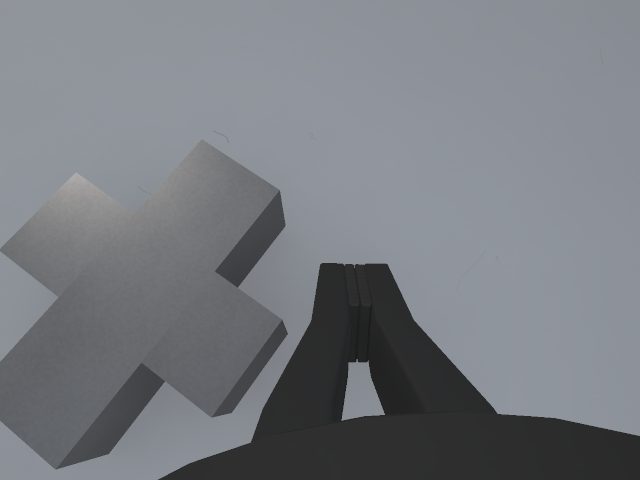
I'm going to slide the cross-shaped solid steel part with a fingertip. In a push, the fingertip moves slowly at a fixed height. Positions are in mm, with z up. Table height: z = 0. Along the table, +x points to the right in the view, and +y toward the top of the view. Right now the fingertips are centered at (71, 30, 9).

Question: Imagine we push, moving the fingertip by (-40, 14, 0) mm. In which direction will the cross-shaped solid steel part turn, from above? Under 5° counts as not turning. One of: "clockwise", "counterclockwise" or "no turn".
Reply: counterclockwise
